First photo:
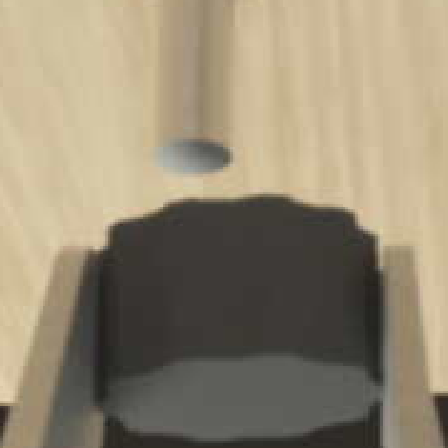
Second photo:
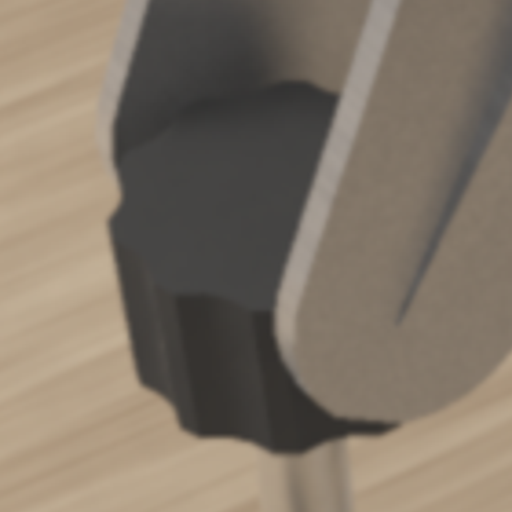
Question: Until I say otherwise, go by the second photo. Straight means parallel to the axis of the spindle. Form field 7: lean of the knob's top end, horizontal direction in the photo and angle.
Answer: Left, 1.9°
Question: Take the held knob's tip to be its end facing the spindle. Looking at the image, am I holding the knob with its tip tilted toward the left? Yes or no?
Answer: No
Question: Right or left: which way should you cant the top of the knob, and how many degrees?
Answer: Right, 1.9 degrees
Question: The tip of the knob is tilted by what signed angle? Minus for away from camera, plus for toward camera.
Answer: -3.3°
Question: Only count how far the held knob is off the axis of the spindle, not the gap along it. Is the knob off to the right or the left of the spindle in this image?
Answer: The right
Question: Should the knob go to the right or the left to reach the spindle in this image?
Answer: The left
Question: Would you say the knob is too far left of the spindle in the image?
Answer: No
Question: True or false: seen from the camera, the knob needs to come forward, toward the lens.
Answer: False
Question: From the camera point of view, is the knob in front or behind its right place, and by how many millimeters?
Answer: In front, 4.3 mm
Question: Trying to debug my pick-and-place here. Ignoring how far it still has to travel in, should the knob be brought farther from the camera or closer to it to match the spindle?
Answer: Farther
